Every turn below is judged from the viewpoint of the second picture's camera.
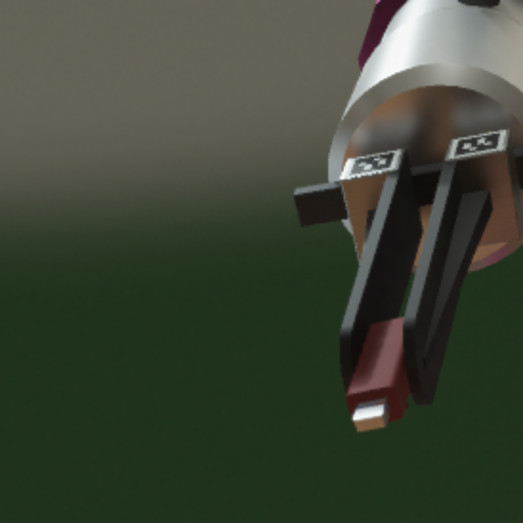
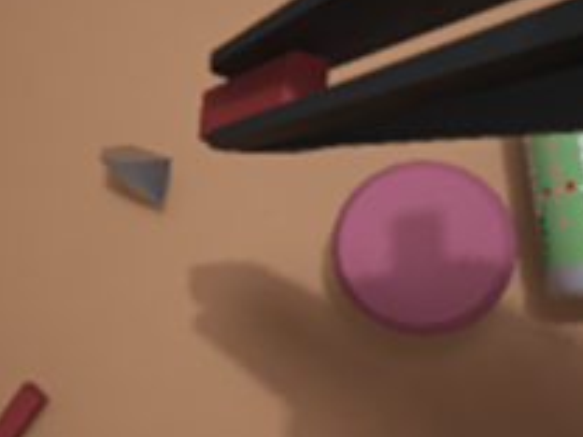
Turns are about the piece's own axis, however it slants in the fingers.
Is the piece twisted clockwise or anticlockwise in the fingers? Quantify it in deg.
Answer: clockwise, 5 degrees
